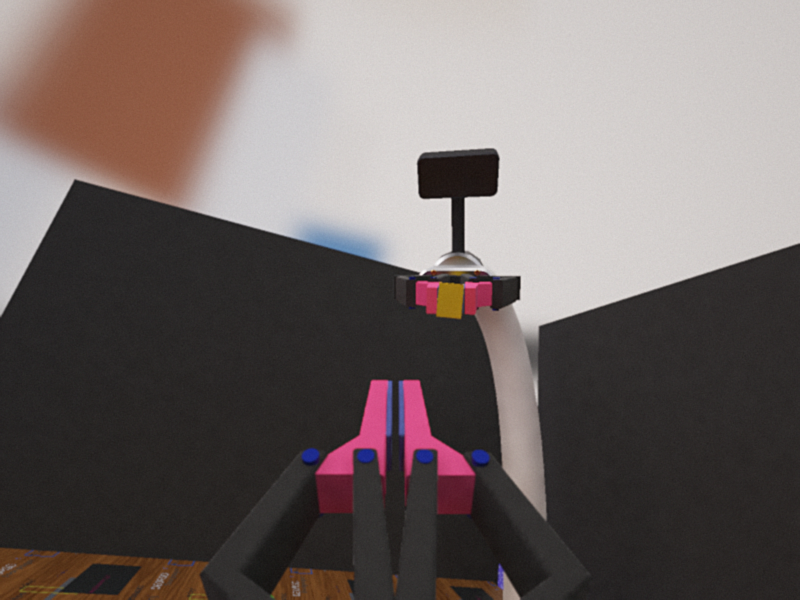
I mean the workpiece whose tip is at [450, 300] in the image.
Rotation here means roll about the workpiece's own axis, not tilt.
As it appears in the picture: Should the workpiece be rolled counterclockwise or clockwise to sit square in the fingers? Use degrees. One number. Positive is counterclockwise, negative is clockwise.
4
